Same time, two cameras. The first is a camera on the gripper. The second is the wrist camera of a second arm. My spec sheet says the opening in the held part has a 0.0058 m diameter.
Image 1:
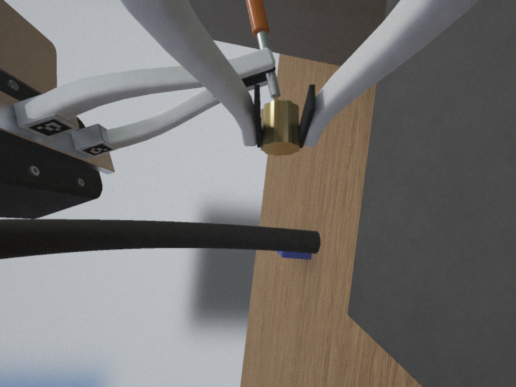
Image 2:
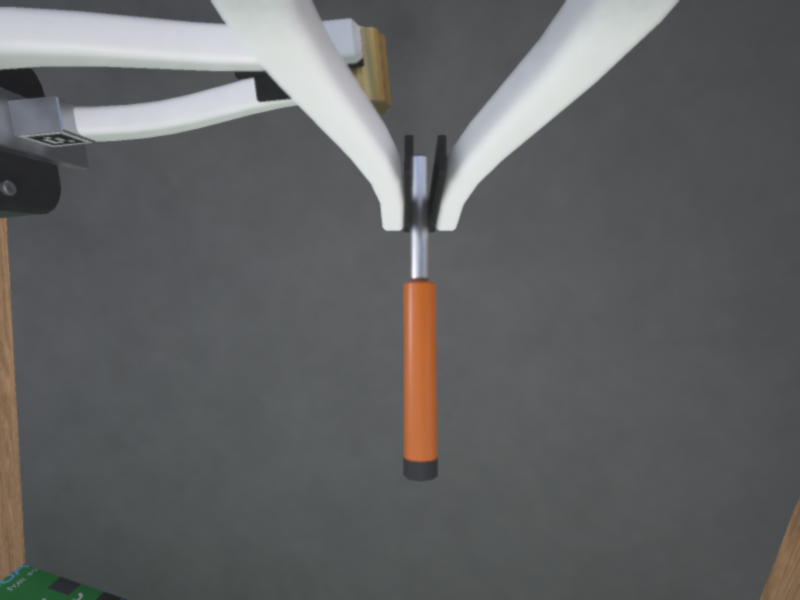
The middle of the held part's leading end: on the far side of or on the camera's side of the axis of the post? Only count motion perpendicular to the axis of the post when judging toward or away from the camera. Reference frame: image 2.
Camera's side

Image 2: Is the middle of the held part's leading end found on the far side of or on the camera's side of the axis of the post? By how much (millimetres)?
Camera's side, 1.1 mm

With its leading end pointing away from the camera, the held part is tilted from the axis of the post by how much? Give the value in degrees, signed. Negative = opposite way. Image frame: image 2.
12

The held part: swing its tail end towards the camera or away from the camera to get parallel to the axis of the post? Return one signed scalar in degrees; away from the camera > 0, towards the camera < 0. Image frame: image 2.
12
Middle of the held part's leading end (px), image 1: (280, 109)
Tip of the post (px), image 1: (275, 98)
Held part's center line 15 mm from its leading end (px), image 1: (280, 139)
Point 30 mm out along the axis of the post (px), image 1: (287, 151)
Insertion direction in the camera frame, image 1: [-0.20, -0.97, 0.12]
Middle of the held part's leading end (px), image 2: (362, 110)
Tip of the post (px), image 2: (419, 156)
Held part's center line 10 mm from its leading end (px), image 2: (358, 75)
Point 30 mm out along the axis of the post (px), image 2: (418, 62)
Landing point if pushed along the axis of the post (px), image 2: (361, 153)
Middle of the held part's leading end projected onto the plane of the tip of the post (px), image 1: (274, 82)
